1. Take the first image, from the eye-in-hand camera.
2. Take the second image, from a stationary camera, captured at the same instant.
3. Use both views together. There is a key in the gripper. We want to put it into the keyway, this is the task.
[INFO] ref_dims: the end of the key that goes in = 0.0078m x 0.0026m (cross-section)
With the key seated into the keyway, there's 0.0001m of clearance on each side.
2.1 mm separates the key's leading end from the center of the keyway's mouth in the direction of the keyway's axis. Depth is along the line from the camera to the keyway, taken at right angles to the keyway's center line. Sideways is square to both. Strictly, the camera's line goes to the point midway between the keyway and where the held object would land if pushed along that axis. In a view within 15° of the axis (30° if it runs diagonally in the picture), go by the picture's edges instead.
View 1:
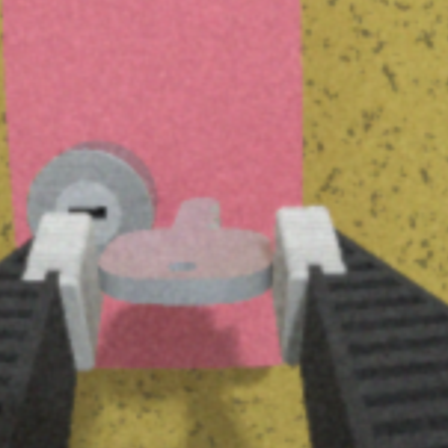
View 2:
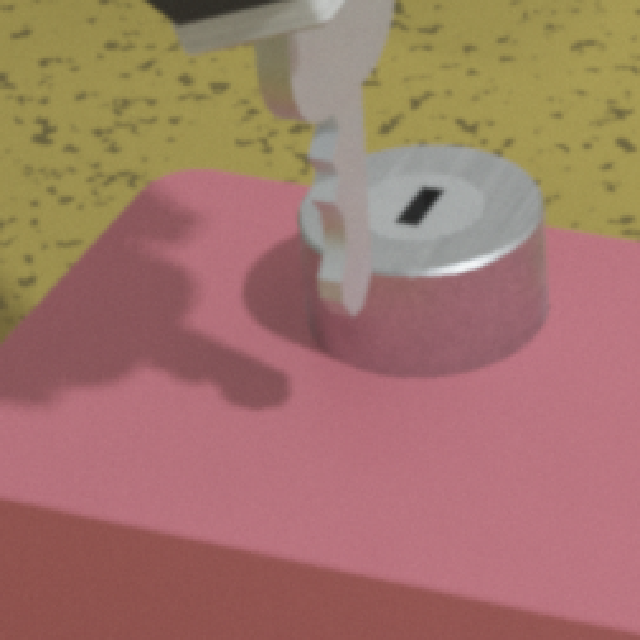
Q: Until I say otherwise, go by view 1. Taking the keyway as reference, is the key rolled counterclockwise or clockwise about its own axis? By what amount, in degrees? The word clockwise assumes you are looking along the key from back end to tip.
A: 0°
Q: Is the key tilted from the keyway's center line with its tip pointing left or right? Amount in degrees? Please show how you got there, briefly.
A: Tip at [203, 203]
30 mm back along its center line: [191, 248]
If it were straight, that would be at [201, 248]
The difference has a component of 8.7 px left
At about 6.41 px/mm, that's 8.7 / 6.41 = 1.4 mm
Its back end leans asin(1.4 / 30) = 3° that way, so its tip points right
So: Right, 3°
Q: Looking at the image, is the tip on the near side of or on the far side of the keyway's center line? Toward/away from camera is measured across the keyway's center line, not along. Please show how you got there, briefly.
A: View 1: tip at [203, 203], keyway at [87, 213]
View 2: tip at [346, 309], keyway at [420, 206]
Let g be the gap along the axis, d the offset away from view 1's camera, and s the offset to the right in view 1
s ≈ 20.9 mm
In view 1 it looks -15.1 mm out along the axis: 0.31 g + 0.92 d - 0.23 s = -15.1
In view 2 it looks -9.9 mm out along the axis: 0.85 g + 0.4 d - 0.34 s = -9.9
Solving: g = 2.4 mm, d = -12.0 mm
So: Near side
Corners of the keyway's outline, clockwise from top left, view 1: [68, 207], [106, 206], [107, 220], [69, 220]
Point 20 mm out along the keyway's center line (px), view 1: [67, 241]
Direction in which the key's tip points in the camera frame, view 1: [0.07, -0.10, 0.99]
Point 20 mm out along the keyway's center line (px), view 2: [407, 42]
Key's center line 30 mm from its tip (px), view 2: [329, 44]
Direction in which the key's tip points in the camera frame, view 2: [0.04, 0.82, 0.57]
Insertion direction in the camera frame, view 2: [0.06, 0.80, 0.60]
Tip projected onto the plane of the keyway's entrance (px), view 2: [348, 326]
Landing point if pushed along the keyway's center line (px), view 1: [204, 201]
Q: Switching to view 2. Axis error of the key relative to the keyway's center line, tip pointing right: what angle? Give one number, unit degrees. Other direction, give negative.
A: -1
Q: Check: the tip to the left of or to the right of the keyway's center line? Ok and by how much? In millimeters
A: Left, 8.6 mm
